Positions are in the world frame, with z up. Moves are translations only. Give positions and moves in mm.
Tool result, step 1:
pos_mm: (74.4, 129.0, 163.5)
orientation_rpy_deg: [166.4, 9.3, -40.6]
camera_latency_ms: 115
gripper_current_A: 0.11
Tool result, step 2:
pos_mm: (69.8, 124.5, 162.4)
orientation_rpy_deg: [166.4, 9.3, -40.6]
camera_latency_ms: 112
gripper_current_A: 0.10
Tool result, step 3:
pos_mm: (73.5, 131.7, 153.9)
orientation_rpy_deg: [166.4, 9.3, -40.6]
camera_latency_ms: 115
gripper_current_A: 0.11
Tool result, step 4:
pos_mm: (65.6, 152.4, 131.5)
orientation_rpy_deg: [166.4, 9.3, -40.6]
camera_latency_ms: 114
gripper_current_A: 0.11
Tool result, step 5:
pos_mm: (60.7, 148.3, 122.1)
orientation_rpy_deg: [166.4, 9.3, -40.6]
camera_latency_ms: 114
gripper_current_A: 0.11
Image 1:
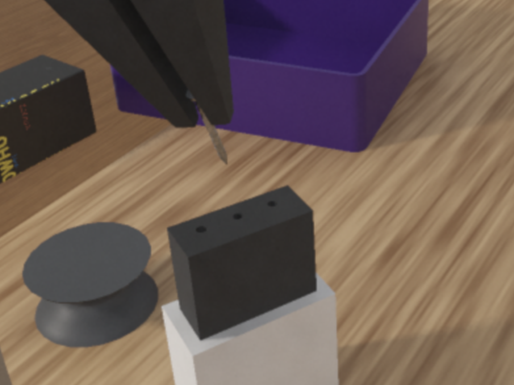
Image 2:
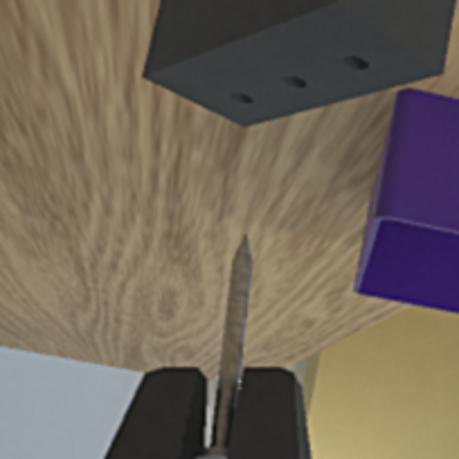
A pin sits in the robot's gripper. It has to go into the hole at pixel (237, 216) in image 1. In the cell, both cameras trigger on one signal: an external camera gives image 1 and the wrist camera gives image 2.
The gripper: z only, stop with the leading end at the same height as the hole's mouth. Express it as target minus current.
(0.0, 0.0, -22.8)
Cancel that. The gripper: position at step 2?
(69.8, 124.5, 162.4)
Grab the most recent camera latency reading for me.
114 ms
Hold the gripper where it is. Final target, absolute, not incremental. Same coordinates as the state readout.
(60.7, 148.3, 122.1)
